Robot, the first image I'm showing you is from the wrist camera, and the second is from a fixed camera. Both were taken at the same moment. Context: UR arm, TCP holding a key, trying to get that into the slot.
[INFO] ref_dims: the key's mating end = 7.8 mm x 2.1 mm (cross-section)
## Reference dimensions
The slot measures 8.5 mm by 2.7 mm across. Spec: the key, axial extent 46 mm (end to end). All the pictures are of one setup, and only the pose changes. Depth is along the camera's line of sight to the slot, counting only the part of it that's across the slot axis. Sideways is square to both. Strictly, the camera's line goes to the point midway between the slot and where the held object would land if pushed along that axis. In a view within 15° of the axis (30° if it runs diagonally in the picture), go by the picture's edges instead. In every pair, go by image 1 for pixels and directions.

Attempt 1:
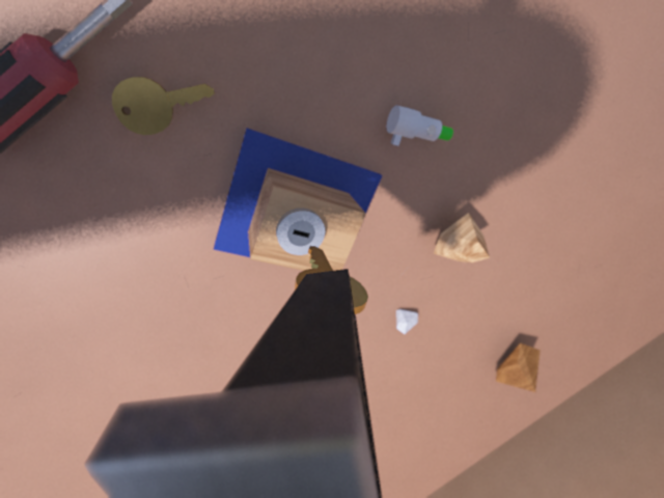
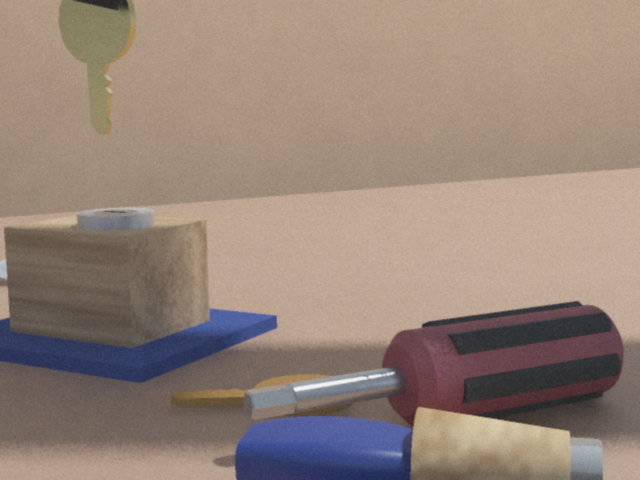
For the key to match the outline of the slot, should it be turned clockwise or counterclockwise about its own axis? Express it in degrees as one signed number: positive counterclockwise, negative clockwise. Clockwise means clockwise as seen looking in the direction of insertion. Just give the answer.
-7
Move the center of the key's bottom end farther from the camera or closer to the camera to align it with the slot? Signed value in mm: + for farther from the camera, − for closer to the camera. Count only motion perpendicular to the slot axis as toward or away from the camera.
3.9
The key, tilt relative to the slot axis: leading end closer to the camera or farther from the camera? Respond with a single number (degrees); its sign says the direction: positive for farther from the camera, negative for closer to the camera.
0
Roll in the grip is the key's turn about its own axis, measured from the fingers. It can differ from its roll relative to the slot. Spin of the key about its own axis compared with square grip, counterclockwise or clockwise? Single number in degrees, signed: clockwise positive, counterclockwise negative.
24
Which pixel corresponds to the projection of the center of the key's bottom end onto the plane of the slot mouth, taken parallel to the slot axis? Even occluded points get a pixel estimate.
[302, 225]
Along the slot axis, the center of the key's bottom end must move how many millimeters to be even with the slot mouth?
24.3 mm

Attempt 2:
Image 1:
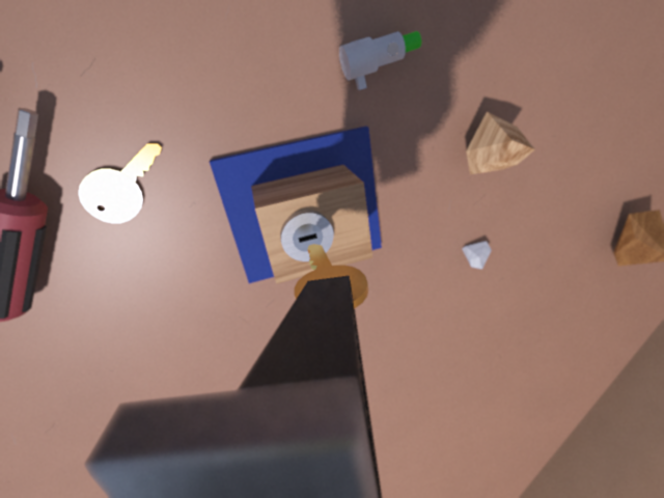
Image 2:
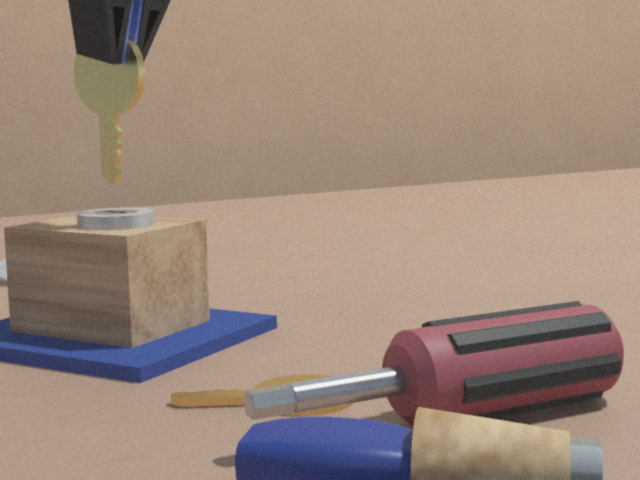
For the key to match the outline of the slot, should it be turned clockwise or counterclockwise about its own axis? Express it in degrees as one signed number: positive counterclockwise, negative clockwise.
0
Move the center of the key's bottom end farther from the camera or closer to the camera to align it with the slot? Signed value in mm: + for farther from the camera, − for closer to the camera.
0.0
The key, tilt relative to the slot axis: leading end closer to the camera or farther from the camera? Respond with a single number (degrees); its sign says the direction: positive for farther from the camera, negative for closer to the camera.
0
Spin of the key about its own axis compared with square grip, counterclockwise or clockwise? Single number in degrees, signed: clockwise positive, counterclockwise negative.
0
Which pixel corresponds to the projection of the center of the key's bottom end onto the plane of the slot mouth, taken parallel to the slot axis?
[307, 237]
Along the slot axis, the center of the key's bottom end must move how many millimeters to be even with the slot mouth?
9.0 mm

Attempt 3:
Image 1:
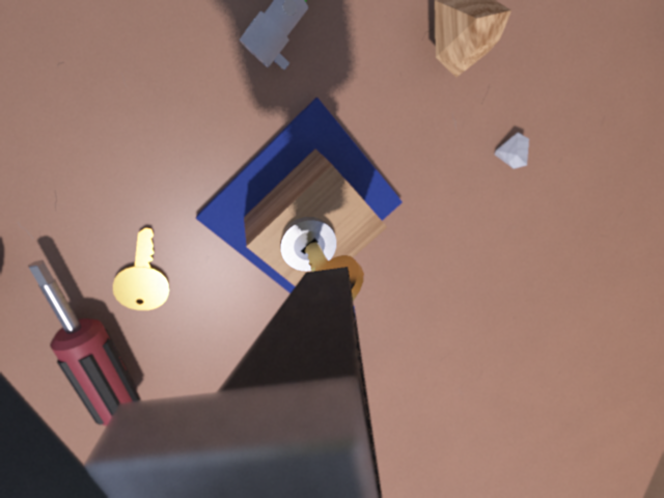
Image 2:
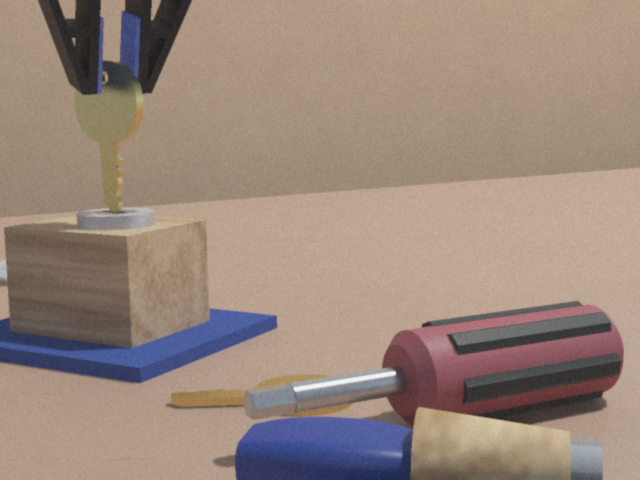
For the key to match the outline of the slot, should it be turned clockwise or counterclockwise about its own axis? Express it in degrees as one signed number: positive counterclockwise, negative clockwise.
2
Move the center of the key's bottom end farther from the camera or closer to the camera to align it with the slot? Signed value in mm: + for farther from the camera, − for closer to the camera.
-0.3
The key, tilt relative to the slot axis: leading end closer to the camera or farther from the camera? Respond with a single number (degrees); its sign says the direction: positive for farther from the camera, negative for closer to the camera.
1
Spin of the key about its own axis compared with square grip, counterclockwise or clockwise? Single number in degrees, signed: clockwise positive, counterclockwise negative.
-29
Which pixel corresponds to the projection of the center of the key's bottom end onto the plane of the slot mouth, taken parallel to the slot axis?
[309, 246]
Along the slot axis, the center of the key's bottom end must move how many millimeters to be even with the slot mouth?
0.2 mm

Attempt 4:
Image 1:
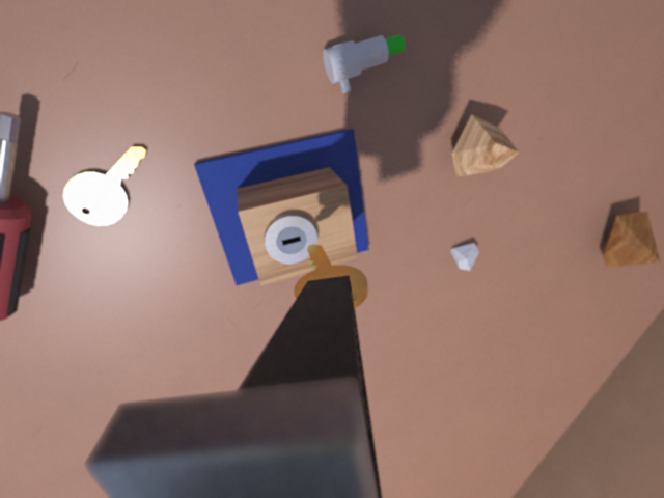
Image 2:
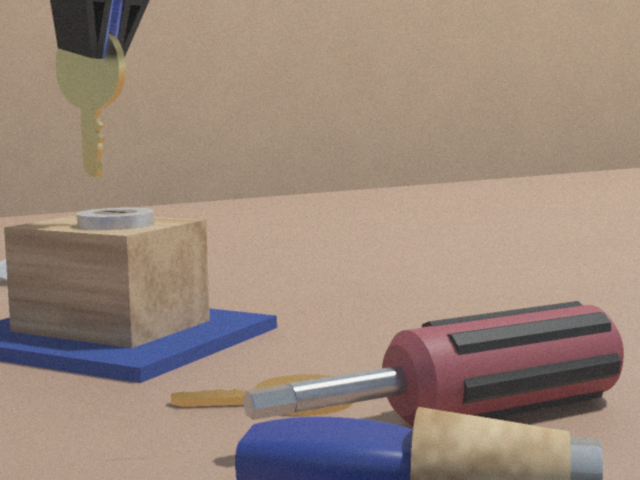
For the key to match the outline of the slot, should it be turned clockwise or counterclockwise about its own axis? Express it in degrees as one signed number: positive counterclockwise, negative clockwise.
0
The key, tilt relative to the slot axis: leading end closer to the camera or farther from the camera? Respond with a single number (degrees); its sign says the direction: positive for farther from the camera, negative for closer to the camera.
0
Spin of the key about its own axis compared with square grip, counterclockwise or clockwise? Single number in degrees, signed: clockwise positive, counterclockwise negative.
0
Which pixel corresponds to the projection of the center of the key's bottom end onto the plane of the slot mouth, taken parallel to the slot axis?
[306, 236]
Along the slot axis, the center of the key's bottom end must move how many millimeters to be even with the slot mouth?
10.8 mm

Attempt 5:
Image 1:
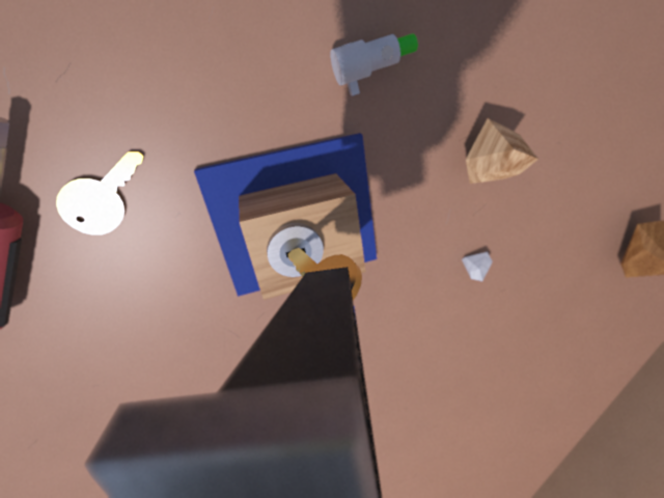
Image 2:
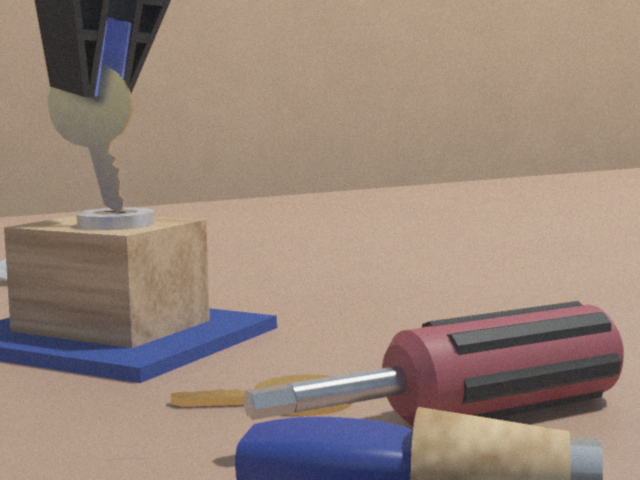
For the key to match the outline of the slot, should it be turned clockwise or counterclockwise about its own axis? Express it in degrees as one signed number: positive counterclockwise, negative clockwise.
-30
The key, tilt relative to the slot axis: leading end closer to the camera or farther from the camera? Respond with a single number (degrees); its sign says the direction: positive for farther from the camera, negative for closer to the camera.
1
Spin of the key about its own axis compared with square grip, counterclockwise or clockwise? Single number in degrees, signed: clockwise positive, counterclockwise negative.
-29
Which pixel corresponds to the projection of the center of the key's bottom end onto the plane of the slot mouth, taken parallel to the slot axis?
[291, 253]
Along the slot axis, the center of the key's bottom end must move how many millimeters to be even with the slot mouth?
0.5 mm
